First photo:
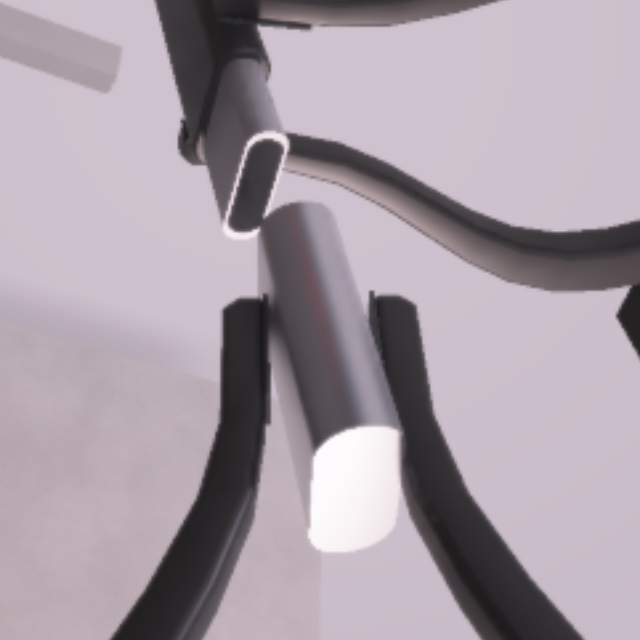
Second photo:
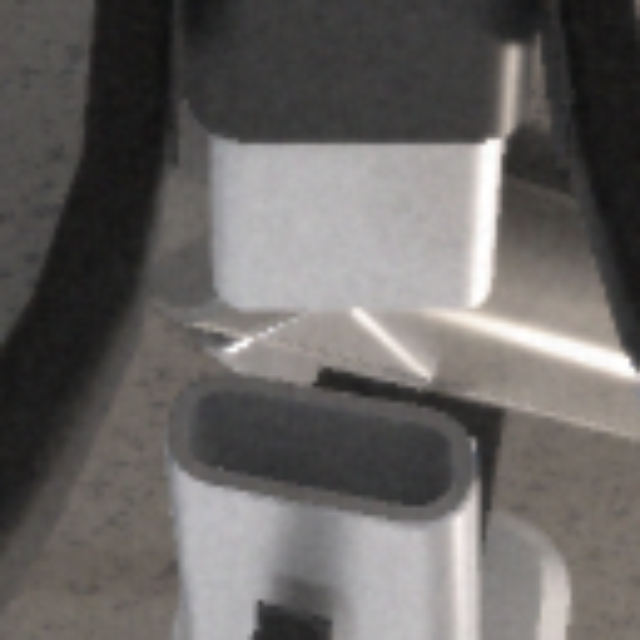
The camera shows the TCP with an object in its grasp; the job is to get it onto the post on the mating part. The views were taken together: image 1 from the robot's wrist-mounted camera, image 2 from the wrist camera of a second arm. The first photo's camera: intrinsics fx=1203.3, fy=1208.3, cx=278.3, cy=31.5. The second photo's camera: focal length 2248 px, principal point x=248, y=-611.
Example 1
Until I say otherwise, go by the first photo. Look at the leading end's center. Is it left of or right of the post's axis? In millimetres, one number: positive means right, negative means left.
2.0

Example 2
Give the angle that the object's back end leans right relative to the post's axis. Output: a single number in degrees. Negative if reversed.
-2

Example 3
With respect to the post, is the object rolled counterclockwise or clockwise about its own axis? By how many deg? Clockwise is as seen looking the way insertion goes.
14° counterclockwise

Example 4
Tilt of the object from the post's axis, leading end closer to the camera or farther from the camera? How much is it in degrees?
3° closer

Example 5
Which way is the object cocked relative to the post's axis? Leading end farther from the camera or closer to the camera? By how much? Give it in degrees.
3° closer

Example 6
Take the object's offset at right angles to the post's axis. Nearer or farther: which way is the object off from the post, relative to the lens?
Nearer

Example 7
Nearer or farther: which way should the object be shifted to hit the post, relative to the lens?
Farther
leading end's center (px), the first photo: x=295, y=264
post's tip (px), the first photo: x=255, y=187
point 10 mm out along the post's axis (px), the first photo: x=270, y=237
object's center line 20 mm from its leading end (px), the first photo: x=330, y=397
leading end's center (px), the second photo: x=319, y=446
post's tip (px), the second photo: x=352, y=273
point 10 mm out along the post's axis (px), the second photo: x=348, y=367
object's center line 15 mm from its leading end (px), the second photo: x=327, y=568
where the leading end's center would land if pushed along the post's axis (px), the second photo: x=323, y=287
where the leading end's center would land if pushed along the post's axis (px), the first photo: x=266, y=176

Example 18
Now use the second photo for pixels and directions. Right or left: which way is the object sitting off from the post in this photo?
left
